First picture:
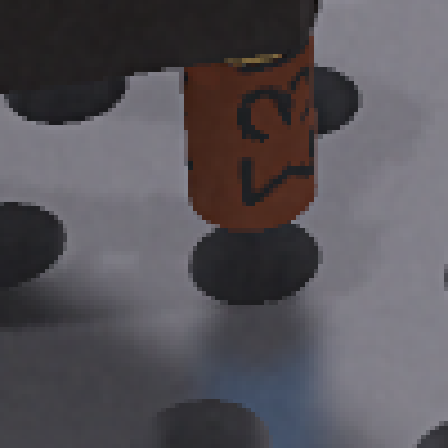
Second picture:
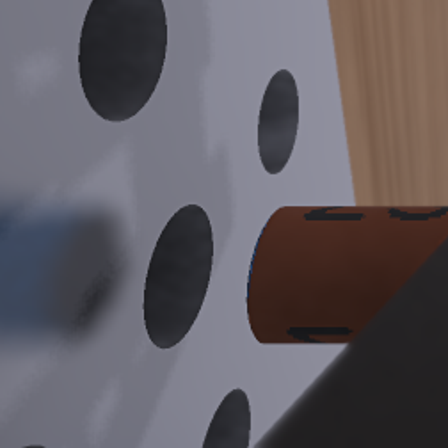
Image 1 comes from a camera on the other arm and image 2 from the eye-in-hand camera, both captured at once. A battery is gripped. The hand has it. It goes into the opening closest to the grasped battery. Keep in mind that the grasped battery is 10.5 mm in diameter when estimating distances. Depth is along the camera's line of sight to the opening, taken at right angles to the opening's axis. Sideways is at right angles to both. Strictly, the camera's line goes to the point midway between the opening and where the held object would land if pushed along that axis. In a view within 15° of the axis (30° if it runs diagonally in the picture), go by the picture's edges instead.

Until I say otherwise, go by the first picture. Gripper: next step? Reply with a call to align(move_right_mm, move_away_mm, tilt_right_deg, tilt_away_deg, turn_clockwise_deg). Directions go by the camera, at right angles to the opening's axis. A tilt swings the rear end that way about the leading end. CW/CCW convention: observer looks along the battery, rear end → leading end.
align(-0.1, 0.0, 0, 0, 0)
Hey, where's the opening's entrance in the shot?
[254, 260]
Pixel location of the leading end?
[253, 193]
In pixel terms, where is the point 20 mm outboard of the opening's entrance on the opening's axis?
[246, 74]
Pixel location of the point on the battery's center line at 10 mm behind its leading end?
[248, 98]
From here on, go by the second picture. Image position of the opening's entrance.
[181, 274]
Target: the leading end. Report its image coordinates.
[271, 273]
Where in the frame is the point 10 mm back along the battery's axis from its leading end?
[391, 272]
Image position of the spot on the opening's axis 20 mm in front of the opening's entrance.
[421, 274]
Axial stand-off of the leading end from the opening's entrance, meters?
0.0075 m
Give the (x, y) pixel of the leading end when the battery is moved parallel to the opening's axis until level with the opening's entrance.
[181, 273]
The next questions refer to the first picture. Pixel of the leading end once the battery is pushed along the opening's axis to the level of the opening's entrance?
[256, 260]
